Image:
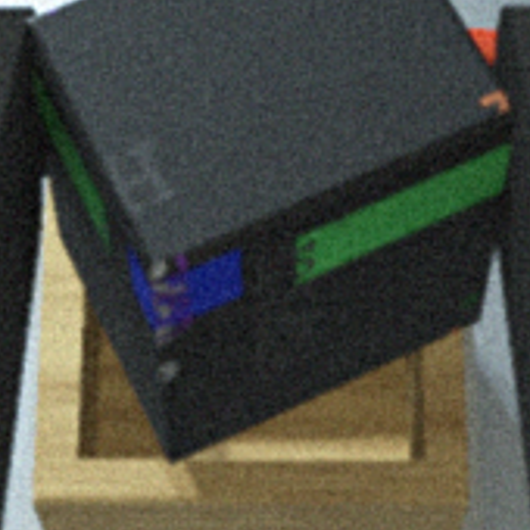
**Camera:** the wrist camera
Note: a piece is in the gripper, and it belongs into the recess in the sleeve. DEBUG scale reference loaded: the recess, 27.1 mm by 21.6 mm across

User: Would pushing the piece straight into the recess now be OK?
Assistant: Not yet. Swing the piece's upper end 5° nearer to the camera, pivoting on its leading end. Turn it 26° clockwise, as seen from its upper end. Move the piece 1.3 mm to the left and 0.9 mm nearer to the camera. Then slide it straight in.
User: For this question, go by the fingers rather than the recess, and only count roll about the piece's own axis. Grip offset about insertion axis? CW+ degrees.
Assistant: -26°
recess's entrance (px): (251, 326)
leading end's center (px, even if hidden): (267, 282)
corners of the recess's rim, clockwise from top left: (86, 200), (417, 200), (425, 459), (76, 459)
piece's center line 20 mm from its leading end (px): (267, 164)
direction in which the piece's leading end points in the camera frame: [0.00, 0.51, 0.86]
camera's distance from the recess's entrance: 17.9 cm
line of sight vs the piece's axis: 24°
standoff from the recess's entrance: 7.7 mm
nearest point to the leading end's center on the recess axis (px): (250, 294)
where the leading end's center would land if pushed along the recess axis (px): (267, 315)
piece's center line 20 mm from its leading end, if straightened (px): (267, 185)
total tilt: 5°
